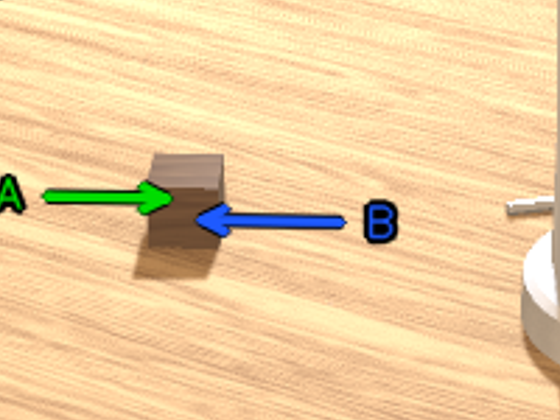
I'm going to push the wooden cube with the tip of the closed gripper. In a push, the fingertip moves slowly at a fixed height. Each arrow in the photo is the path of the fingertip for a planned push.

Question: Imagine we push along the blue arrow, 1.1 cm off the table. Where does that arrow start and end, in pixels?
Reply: From [340, 222] to [202, 219]

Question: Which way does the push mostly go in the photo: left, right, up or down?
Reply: left

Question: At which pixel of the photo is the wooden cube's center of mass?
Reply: [186, 200]

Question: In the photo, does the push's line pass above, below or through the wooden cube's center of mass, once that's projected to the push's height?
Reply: Below it

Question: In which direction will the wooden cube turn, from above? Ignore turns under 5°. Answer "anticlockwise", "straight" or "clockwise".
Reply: clockwise
